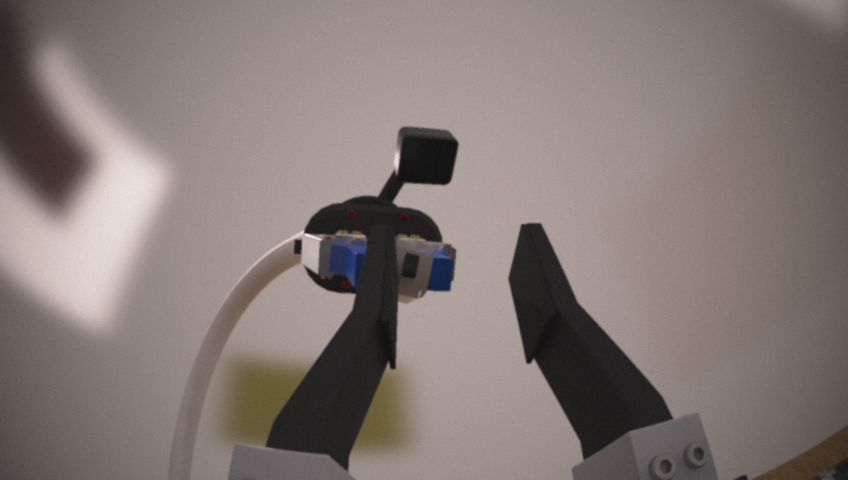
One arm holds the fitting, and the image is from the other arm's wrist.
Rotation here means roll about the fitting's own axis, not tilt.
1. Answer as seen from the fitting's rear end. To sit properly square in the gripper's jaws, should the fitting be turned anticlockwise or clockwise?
Clockwise
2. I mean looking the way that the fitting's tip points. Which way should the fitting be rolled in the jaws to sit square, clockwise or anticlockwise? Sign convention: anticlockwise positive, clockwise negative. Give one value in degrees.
-12
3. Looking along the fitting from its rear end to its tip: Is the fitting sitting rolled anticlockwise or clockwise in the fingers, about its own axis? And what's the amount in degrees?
Anticlockwise, 12 degrees
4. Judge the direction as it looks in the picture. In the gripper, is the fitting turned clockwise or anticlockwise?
Clockwise
